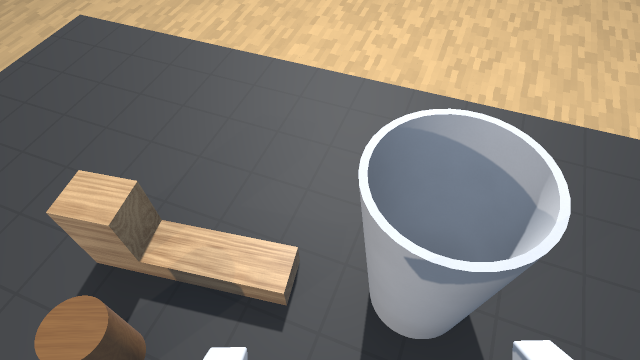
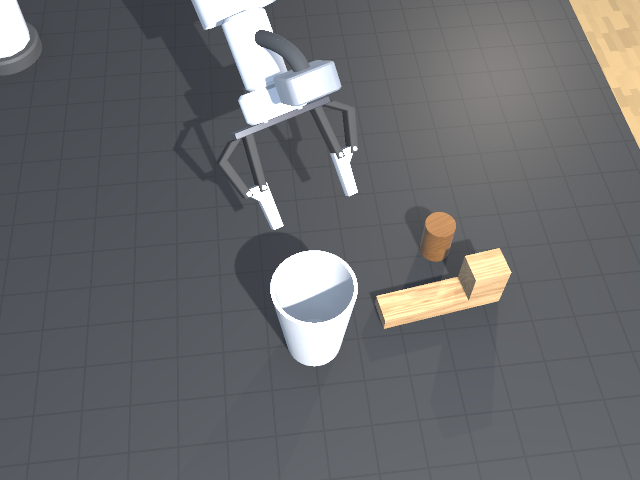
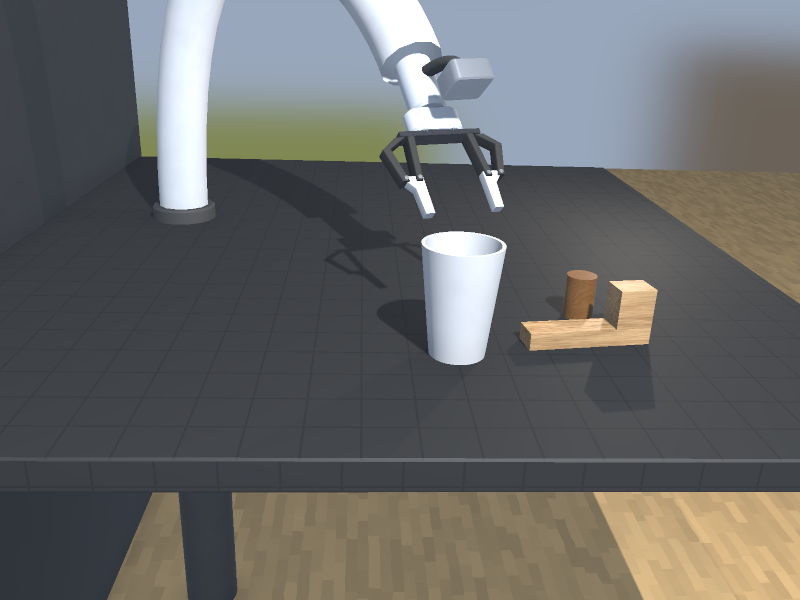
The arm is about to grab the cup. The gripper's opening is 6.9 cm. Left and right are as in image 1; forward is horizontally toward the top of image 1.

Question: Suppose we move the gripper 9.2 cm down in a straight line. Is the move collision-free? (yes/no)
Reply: yes
